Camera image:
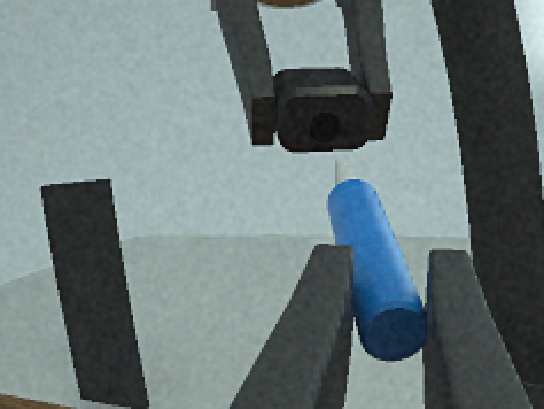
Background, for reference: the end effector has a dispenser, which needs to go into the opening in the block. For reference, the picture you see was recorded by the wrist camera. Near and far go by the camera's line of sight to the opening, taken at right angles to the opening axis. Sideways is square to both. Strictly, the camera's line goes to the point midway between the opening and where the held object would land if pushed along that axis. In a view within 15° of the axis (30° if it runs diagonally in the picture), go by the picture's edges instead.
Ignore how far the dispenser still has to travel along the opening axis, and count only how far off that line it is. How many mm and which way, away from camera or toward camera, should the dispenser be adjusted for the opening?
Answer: 1.9 mm toward the camera.
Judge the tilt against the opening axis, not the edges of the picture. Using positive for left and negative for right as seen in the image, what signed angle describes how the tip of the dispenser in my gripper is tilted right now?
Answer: -3°
